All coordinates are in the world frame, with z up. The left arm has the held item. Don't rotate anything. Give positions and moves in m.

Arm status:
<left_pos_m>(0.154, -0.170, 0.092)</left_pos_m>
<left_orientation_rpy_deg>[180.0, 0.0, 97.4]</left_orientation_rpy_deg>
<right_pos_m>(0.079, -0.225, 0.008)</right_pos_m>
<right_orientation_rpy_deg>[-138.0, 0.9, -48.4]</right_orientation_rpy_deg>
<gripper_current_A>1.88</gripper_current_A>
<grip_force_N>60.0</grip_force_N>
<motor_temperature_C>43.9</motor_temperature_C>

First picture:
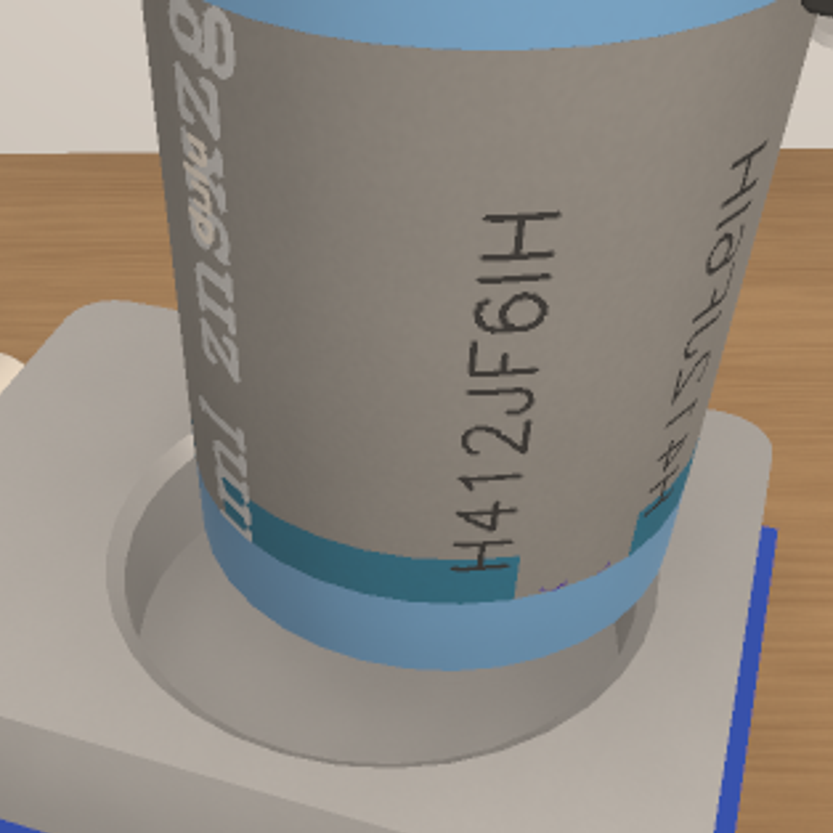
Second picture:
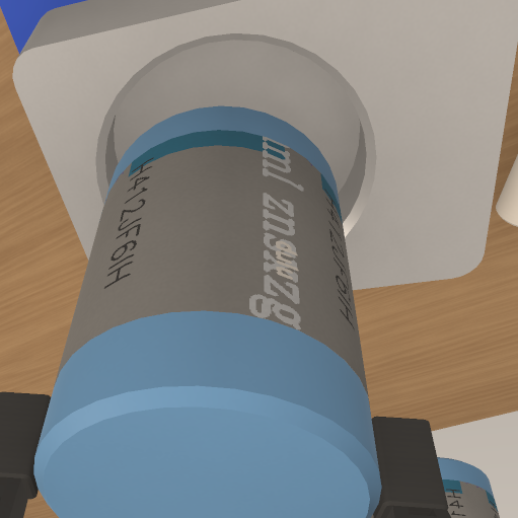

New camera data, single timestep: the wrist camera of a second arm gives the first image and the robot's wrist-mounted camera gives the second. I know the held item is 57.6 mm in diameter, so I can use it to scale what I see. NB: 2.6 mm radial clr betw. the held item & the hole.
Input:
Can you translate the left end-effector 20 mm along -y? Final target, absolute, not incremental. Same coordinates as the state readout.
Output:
(0.154, -0.190, 0.092)
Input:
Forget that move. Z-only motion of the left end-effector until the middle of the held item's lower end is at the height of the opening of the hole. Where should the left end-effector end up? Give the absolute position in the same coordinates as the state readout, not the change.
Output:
(0.154, -0.170, 0.092)
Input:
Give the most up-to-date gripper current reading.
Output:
1.88 A
